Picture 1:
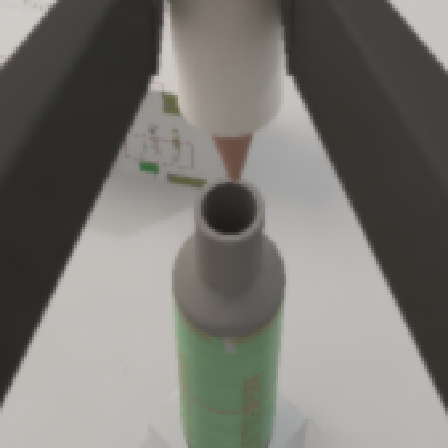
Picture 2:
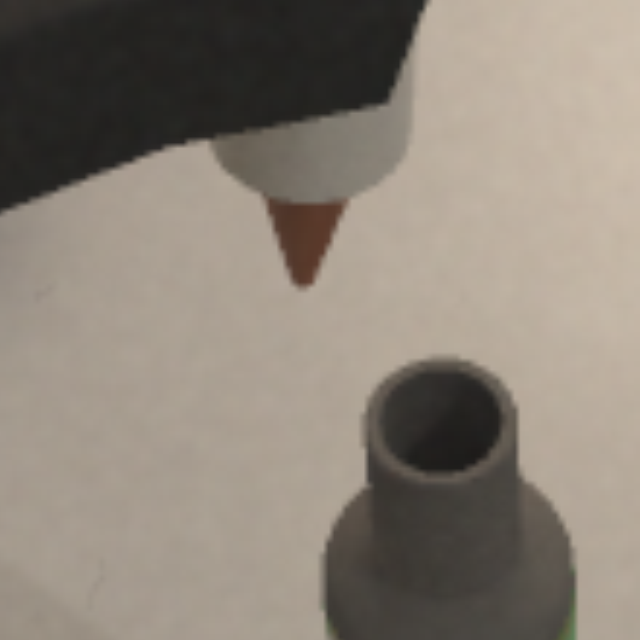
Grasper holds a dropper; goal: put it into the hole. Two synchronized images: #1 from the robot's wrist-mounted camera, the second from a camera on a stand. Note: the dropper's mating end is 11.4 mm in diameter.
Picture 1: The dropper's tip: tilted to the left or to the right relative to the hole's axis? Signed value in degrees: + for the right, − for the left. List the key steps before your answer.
Tip at (235, 175)
30 mm back along its center line: (228, 62)
If it were straight, that would be at (236, 76)
The difference has a component of 8.1 px to the left
At about 6.08 px/mm, that's 8.1 / 6.08 = 1.3 mm
Its tail end leans asin(1.3 / 30) = 2° that way, so its tip points to the right
Answer: 2
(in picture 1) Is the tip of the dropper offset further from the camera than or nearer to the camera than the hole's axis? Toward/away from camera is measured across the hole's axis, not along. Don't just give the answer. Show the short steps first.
Picture 1: tip at (235, 175), hole at (229, 208)
Picture 2: tip at (302, 277), hole at (440, 421)
Let g be the gap along the axis, d the offset away from picture 1's camera, and s the offset to the right in picture 1
s ≈ 1.0 mm
In picture 1 it looks 5.5 mm out along the axis: 0.49 g + 0.87 d = 5.5
In picture 2 it looks -11.9 mm across the axis (right is positive): 0.96 d + 0.28 s = -11.9
Solving: g = 33.8 mm, d = -12.7 mm
Answer: Nearer
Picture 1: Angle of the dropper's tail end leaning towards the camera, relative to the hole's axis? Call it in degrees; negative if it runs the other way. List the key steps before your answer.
Tip at (235, 175)
30 mm back along its center line: (228, 62)
If it were straight, that would be at (236, 76)
The difference has a component of 14.3 px further from the camera
At about 5.01 px/mm, that's 14.3 / 5.01 = 2.9 mm
Its tail end leans asin(2.9 / 30) = 6° that way, so its tip points nearer to the camera
Answer: -6
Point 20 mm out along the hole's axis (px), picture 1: (229, 155)
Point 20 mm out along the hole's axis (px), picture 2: (435, 310)
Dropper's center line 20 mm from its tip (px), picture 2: (307, 138)
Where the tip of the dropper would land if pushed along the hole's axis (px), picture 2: (321, 467)
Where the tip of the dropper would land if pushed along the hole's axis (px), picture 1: (233, 266)
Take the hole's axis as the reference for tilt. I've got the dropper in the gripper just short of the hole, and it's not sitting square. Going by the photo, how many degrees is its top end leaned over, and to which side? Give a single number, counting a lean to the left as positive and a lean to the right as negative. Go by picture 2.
-5°
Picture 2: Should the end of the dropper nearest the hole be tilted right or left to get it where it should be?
right
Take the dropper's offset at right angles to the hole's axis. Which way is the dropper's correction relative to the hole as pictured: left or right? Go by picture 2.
Right
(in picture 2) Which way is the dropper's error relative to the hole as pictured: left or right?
Left
